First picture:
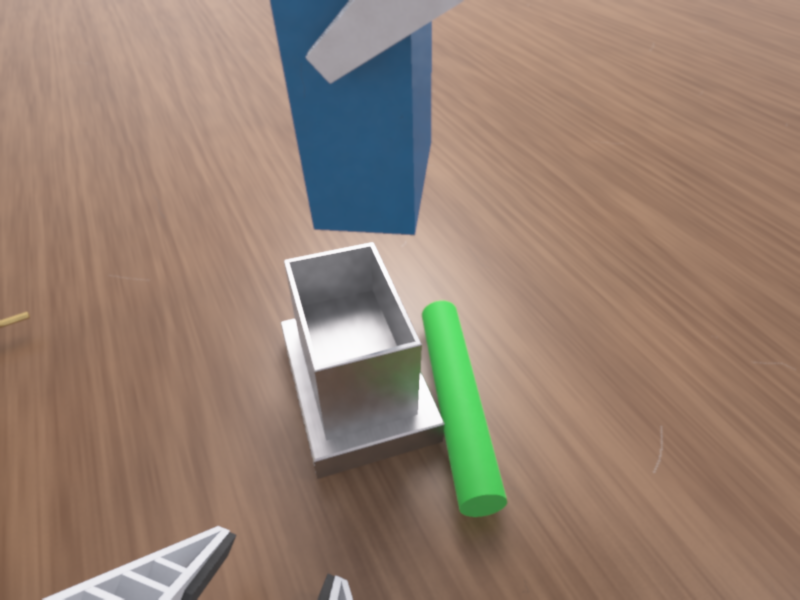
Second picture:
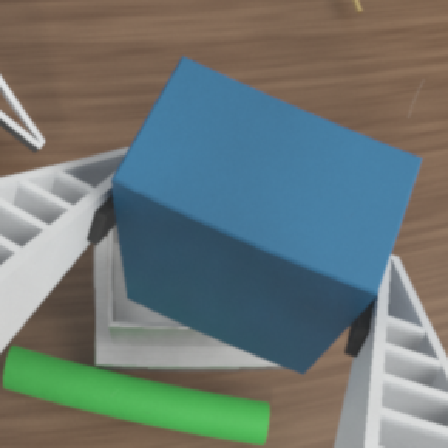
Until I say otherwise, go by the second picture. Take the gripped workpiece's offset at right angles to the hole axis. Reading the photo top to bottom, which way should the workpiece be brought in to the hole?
Toward the top
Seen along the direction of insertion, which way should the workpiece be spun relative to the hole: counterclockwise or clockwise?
It should be spun counterclockwise.
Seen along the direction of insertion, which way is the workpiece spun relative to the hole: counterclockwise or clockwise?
It's spun clockwise.
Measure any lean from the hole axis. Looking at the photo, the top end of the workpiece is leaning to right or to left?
left
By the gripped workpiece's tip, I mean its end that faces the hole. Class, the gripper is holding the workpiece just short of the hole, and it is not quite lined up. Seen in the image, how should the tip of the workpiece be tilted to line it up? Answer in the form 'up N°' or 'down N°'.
up 3°
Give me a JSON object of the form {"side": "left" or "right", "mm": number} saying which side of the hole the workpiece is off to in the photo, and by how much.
{"side": "right", "mm": 9.6}
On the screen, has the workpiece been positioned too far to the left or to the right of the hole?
It has been positioned too far to the right.
